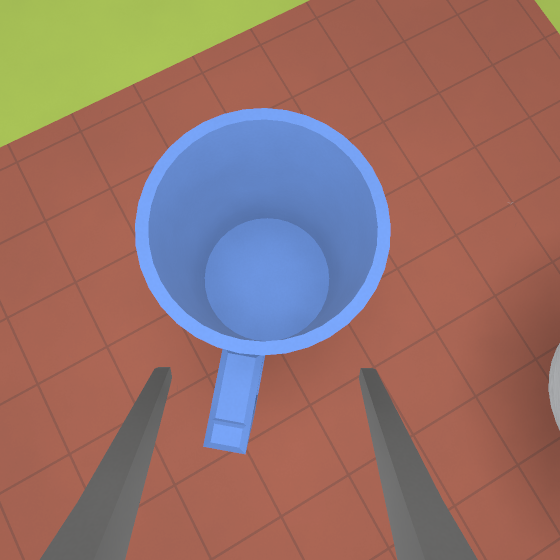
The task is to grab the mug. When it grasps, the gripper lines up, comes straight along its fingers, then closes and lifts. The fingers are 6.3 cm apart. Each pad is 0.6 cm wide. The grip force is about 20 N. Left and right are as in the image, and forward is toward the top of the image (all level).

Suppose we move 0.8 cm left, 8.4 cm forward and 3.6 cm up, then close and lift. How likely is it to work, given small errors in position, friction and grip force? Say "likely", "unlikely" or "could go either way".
unlikely

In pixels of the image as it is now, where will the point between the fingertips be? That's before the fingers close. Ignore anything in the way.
(235, 70)

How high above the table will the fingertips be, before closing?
9.6 cm

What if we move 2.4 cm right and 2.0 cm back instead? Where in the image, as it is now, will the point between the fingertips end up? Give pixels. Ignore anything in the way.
(339, 434)

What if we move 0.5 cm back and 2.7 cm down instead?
(266, 380)

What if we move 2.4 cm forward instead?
(266, 302)
